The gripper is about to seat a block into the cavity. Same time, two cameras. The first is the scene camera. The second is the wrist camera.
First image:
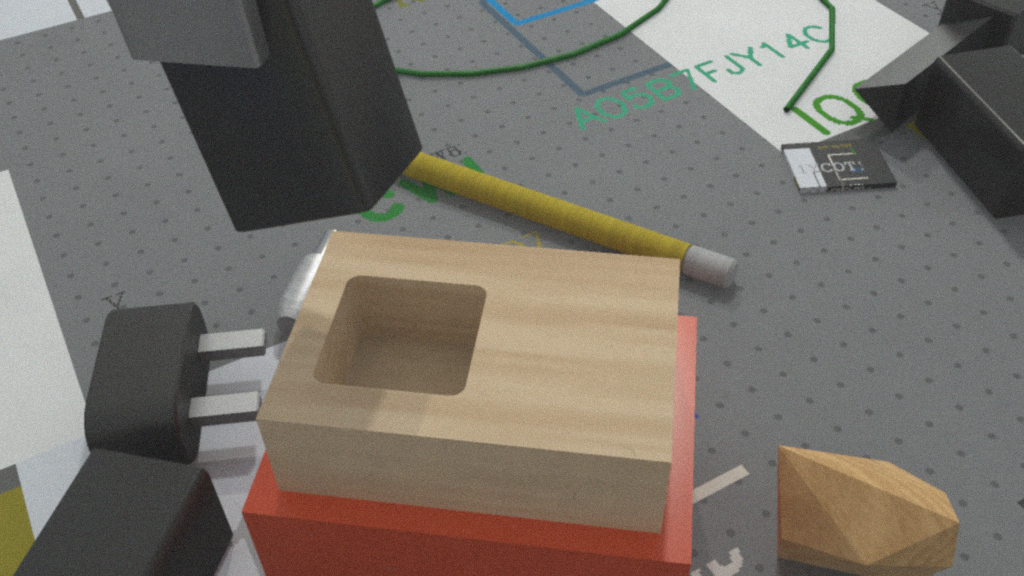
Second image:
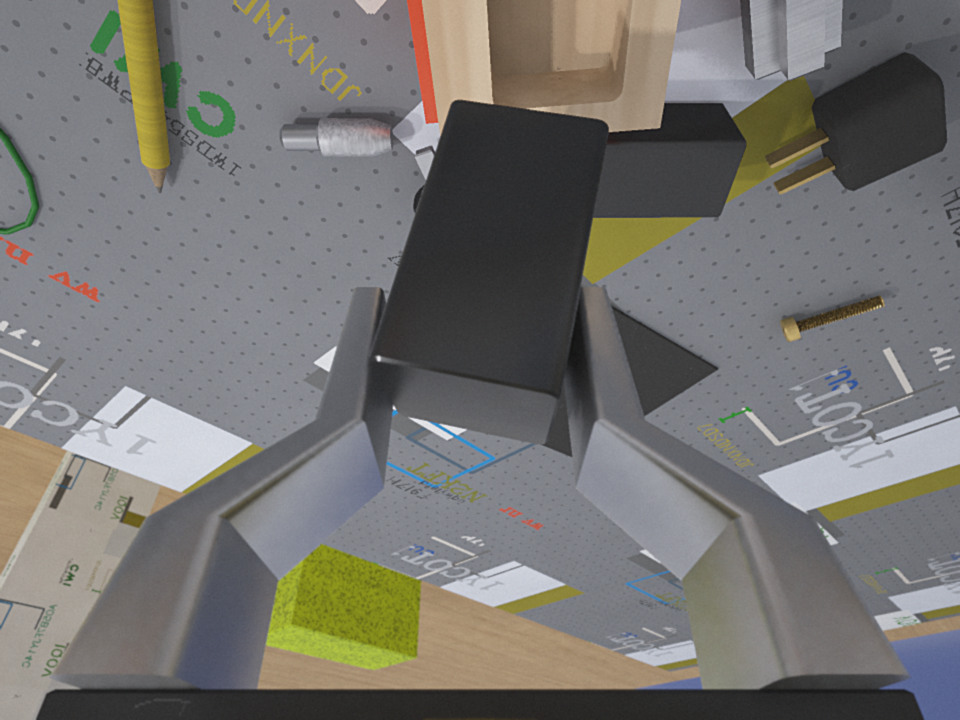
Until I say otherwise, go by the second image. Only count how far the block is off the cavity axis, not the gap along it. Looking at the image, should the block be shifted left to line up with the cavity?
No

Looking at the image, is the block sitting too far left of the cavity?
Yes

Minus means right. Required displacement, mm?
-11 mm

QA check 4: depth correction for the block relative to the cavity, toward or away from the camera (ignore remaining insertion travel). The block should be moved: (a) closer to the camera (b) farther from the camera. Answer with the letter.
a

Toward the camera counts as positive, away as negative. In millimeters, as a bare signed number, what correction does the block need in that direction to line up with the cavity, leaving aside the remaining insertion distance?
11

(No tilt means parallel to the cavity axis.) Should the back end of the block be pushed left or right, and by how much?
Right, 18°

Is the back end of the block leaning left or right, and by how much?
Left, 18°

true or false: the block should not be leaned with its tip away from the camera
false

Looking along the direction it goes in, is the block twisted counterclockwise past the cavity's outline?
No.

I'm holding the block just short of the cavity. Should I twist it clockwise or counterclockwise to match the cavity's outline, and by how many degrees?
Counterclockwise, 4 degrees.
